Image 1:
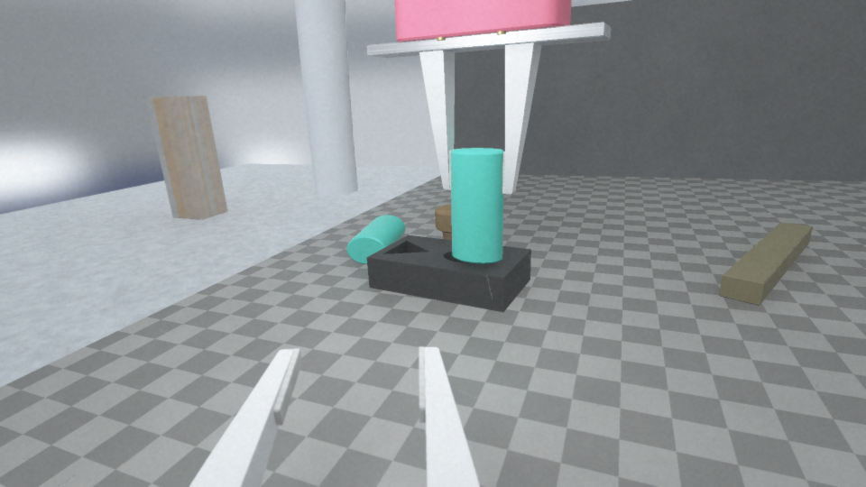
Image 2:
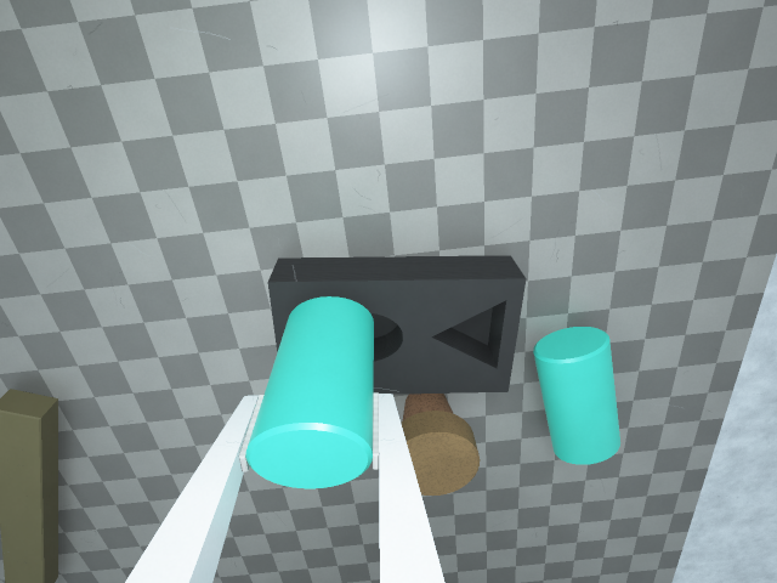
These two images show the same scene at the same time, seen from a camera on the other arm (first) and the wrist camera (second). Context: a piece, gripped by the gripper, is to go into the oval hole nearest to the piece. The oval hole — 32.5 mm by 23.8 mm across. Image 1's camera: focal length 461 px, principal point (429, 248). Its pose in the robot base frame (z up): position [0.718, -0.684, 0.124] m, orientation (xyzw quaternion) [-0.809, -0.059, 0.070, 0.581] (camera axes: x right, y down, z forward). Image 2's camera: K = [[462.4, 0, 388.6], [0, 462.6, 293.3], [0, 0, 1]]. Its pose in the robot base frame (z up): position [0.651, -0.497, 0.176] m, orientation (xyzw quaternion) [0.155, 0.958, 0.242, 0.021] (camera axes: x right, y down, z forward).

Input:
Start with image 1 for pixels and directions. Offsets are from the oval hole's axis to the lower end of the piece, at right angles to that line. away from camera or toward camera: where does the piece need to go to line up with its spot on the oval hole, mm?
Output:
away from camera, 14 mm

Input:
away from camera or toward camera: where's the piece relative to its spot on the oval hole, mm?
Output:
toward camera, 14 mm

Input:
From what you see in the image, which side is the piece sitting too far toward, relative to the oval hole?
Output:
The right

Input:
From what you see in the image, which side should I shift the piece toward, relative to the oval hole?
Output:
The left

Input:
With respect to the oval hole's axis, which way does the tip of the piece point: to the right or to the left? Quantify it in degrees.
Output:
left, 1 deg
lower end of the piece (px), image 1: (477, 257)
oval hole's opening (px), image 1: (466, 256)
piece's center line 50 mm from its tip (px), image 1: (477, 177)
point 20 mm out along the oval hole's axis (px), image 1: (466, 227)
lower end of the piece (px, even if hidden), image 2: (331, 322)
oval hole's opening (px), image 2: (362, 338)
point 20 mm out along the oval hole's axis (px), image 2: (361, 369)
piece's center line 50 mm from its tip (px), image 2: (316, 416)
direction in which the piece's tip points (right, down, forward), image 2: [-0.02, -0.48, 0.88]
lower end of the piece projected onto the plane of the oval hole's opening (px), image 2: (332, 316)
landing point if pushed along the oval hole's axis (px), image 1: (477, 263)
